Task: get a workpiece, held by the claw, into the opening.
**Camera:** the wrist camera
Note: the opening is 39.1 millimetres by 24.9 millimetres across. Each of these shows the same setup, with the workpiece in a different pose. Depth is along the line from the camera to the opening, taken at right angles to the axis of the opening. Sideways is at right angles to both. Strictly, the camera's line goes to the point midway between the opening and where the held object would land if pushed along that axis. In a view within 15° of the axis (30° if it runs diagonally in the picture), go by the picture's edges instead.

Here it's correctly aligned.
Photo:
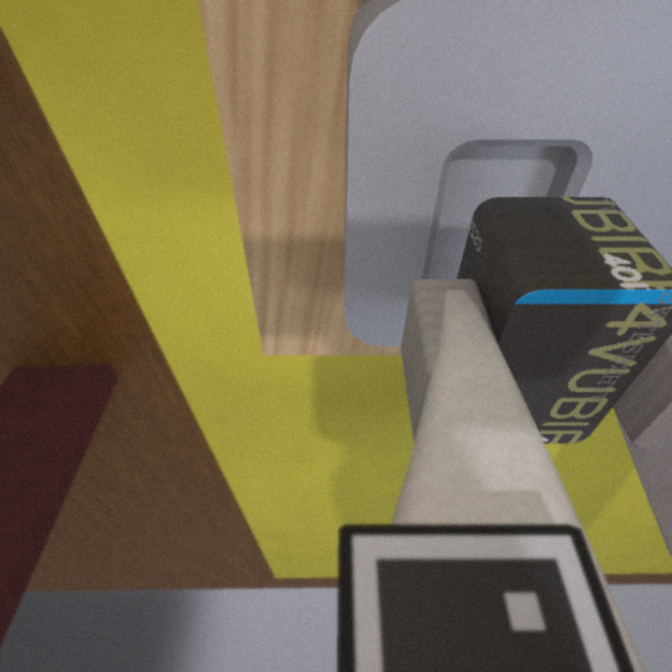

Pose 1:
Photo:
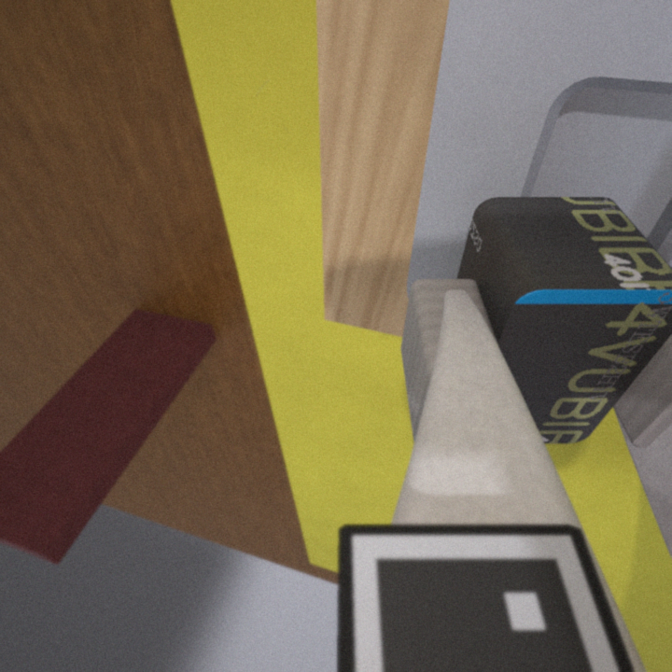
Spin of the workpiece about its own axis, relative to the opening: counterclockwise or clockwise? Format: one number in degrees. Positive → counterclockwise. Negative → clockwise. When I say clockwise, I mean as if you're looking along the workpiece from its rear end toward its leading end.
0
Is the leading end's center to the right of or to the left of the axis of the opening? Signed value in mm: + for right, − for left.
-14.9
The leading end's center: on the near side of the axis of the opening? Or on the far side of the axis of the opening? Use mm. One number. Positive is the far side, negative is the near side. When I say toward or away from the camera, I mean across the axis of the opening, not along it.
+8.0
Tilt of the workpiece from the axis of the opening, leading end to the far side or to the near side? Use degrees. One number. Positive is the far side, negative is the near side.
-7
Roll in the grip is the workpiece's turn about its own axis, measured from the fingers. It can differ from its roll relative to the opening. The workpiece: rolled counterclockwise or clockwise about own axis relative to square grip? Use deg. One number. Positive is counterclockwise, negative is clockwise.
0
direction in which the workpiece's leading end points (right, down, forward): [0.00, -0.72, 0.69]
